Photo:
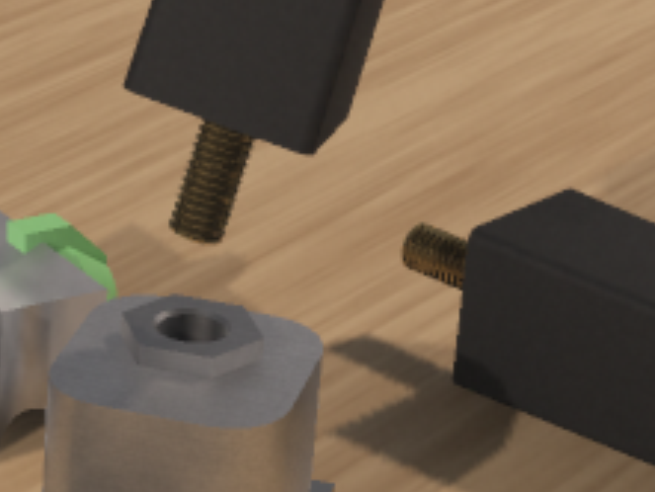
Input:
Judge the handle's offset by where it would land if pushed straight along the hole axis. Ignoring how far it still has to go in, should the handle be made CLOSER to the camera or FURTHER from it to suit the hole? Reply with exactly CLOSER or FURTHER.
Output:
CLOSER
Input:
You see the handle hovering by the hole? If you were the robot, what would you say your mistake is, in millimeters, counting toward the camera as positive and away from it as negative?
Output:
-4.1 mm
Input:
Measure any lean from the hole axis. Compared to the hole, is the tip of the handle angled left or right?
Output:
Left.
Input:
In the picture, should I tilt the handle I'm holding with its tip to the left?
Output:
No
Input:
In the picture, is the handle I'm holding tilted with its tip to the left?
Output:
Yes
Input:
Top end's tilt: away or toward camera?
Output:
away
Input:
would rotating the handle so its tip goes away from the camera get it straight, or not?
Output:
yes
